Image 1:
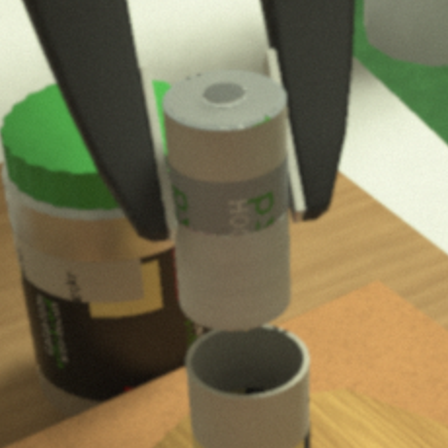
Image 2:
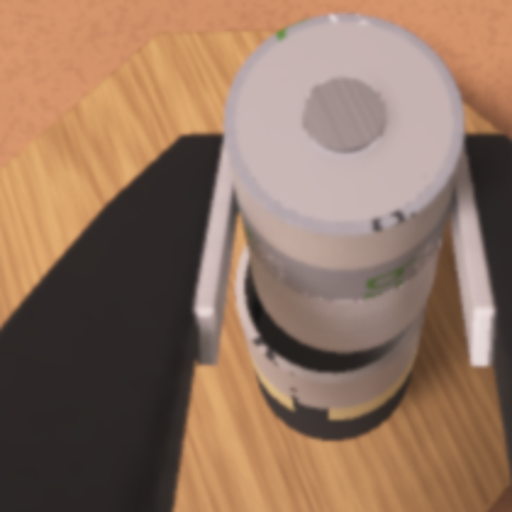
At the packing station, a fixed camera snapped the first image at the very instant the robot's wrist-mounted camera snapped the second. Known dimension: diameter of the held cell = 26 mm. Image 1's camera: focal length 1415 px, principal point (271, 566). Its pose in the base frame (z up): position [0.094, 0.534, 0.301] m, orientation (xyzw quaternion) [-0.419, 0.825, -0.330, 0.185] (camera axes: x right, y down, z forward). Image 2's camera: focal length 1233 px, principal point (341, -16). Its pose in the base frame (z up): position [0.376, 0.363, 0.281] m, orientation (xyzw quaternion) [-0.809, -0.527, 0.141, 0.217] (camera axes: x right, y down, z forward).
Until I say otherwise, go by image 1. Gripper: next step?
Move the held cell 2 mm right and 1 mm closer to the camera. Then push it straight in.
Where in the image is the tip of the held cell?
(235, 298)
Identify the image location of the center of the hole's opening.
(247, 359)
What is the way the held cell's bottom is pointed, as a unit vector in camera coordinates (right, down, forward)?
[0.03, 0.70, 0.71]
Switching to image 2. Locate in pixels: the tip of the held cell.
(343, 260)
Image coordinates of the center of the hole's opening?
(331, 283)
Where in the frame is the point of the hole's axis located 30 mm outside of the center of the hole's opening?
(330, 218)
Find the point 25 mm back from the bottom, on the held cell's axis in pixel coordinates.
(343, 198)
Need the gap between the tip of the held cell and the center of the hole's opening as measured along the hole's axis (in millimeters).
17
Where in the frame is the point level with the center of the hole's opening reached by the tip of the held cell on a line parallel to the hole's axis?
(343, 293)
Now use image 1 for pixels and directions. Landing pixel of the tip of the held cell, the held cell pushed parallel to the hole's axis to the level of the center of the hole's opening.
(238, 356)
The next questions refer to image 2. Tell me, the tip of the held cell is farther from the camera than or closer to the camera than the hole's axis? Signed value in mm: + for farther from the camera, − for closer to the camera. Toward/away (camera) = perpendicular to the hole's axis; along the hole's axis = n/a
-2
